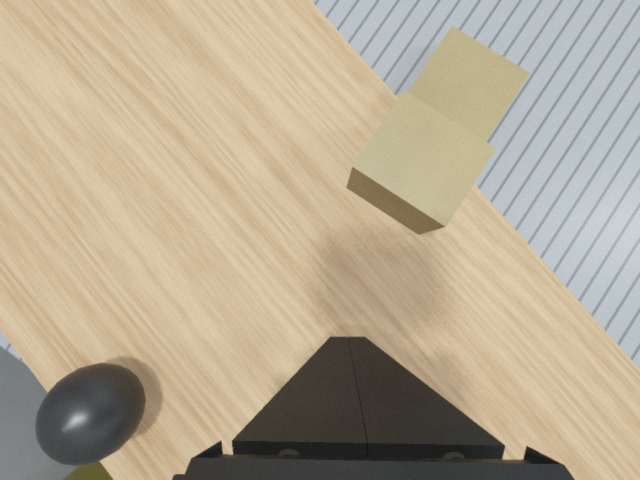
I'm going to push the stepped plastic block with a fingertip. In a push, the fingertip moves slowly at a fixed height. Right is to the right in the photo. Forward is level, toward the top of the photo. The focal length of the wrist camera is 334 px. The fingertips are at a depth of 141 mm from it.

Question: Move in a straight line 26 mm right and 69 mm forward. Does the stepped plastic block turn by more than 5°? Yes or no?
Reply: No
